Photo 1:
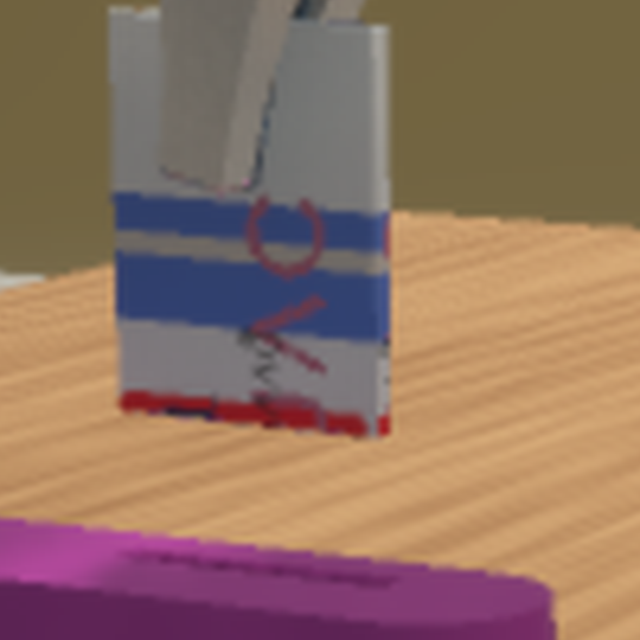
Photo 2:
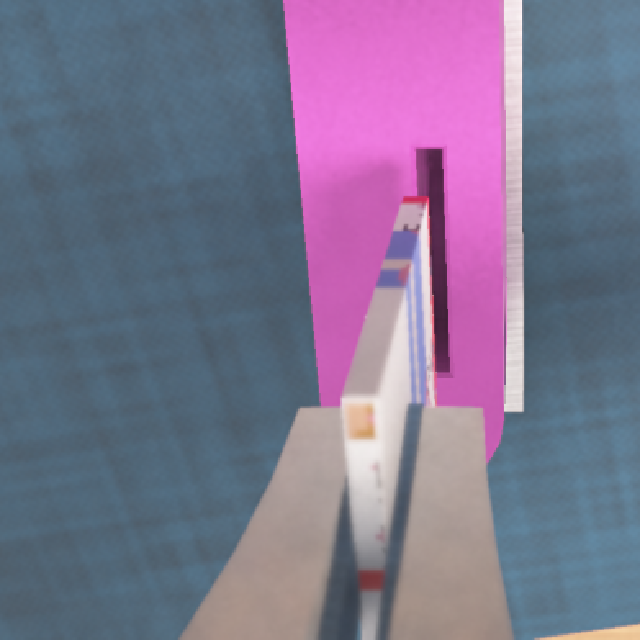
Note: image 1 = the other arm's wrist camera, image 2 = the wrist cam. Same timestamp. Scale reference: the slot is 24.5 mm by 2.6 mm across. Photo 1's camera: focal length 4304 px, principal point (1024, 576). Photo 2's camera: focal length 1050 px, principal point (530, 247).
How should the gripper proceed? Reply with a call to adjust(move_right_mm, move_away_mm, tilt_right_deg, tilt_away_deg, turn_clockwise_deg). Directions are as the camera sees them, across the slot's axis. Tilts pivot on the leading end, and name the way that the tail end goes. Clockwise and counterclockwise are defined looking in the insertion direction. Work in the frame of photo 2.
adjust(0.0, 0.0, 0, -1, 0)
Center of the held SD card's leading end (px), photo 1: (253, 423)
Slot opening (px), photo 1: (257, 567)
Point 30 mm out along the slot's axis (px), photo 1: (247, 192)
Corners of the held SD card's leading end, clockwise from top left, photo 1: (118, 411), (134, 407), (391, 435), (377, 440)
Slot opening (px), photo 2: (433, 267)
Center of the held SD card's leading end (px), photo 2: (422, 321)
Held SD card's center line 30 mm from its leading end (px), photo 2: (376, 545)
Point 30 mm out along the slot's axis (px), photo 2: (398, 437)
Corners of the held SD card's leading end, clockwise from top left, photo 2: (403, 195), (428, 195), (438, 434), (416, 434)
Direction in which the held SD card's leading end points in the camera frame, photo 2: [0.00, -0.41, 0.91]
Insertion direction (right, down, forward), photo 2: [0.00, -0.40, 0.92]
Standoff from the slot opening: 11.6 mm
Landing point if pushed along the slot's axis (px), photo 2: (433, 267)
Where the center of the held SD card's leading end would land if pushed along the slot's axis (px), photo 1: (257, 567)
